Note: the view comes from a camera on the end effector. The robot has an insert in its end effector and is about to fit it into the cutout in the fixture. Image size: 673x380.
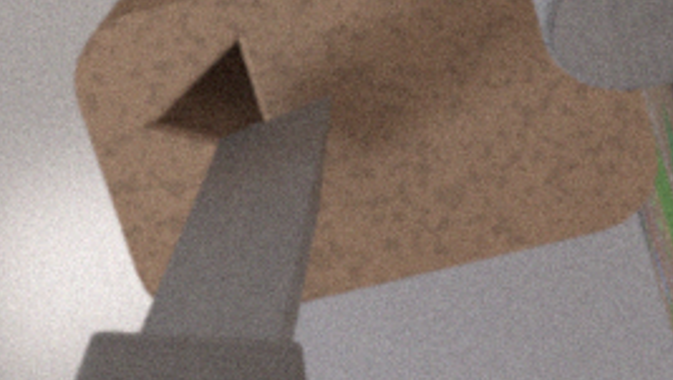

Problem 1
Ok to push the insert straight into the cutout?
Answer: Not yet. Turn the insert 22.1° counterclockwise, as seen from its tail end. Move the insert 11.0 mm left and 0.6 mm towards the camera. Then push it straight in.
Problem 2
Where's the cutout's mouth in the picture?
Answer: (221, 107)
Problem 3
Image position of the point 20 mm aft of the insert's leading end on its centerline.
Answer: (272, 214)
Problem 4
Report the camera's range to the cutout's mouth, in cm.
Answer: 18.6 cm
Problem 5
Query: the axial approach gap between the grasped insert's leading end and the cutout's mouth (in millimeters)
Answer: 4.6
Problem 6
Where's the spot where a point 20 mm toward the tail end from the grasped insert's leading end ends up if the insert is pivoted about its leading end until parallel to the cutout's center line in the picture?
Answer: (273, 216)
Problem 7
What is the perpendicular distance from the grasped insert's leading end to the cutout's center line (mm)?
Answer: 11.0
